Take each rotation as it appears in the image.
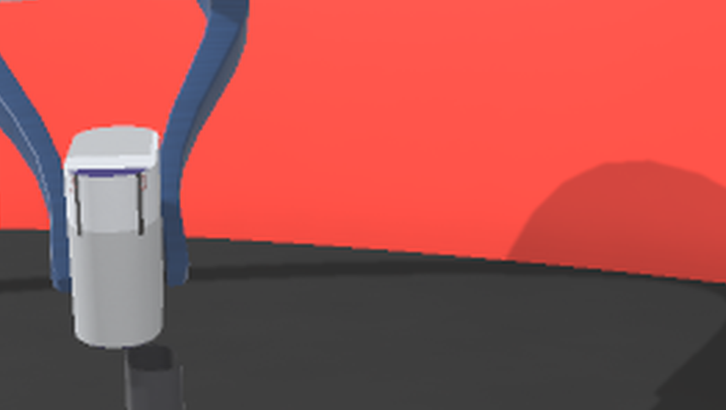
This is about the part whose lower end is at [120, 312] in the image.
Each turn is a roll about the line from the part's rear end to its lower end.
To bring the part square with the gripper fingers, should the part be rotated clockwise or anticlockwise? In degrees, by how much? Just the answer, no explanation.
Anticlockwise, 7°
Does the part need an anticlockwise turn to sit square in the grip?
Yes
